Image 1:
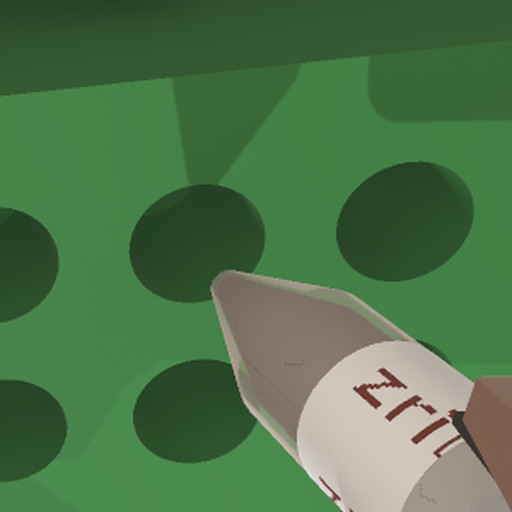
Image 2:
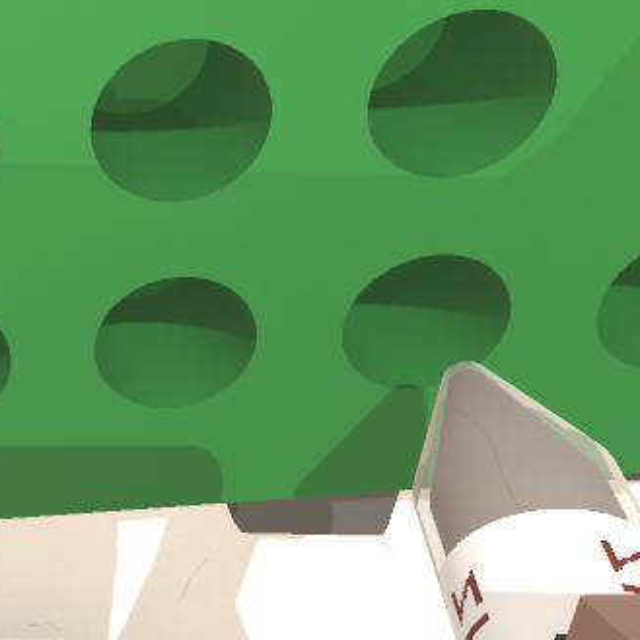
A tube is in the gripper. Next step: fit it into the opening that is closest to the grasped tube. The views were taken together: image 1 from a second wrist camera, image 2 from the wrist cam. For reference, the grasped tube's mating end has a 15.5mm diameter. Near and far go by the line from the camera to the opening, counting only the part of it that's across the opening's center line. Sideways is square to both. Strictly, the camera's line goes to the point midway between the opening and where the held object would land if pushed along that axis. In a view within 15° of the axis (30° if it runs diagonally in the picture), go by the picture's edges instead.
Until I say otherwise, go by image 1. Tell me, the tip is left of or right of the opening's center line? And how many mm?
0 mm
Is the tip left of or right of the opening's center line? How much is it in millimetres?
0 mm
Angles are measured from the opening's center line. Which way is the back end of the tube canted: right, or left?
It's canted right.
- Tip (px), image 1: [226, 285]
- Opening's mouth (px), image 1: [197, 244]
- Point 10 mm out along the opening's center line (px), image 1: [231, 294]
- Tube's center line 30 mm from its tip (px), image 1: [440, 476]
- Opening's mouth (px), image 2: [425, 324]
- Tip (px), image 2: [465, 377]
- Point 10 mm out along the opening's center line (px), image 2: [475, 387]
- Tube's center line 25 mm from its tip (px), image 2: [563, 606]
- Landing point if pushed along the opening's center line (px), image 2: [424, 324]
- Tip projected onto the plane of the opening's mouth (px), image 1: [198, 244]
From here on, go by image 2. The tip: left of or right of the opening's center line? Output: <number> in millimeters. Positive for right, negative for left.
0
